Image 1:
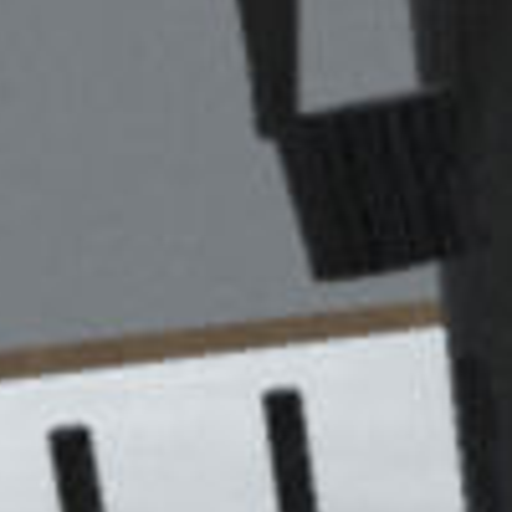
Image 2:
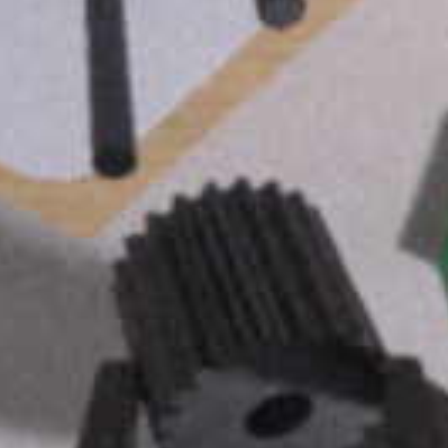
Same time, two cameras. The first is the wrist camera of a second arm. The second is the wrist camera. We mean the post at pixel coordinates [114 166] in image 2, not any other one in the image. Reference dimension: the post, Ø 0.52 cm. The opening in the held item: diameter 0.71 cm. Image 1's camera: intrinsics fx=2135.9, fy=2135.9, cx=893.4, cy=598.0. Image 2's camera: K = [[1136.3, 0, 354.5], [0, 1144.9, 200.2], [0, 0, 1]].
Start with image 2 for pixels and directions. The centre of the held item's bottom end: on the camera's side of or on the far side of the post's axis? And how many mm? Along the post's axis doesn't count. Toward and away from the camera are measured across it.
Far side, 4.5 mm
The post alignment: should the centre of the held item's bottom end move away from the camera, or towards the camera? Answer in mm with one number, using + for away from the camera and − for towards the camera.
-4.5
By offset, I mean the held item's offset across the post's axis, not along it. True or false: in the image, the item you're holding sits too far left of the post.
False
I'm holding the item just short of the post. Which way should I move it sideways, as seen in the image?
Left.
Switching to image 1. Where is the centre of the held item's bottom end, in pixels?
(402, 260)
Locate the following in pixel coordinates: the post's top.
(473, 356)
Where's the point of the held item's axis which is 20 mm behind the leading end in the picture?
(362, 114)
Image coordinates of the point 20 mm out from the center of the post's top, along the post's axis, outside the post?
(457, 209)
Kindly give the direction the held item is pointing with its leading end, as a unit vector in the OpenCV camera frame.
[0.19, 0.93, 0.31]
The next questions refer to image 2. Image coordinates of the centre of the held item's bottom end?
(221, 262)
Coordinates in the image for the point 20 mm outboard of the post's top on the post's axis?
(123, 298)
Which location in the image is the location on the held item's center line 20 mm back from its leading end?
(274, 404)
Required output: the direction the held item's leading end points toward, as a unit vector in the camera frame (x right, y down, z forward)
[-0.34, -0.65, 0.68]
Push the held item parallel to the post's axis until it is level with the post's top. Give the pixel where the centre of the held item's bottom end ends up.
(209, 186)
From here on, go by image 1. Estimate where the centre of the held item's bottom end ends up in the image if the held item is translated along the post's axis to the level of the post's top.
(412, 349)
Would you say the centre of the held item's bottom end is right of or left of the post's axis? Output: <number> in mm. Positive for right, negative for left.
-8.0
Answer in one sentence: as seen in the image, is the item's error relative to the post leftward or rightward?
Its error is leftward.
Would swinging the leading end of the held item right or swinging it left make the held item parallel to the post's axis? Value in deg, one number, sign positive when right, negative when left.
-8
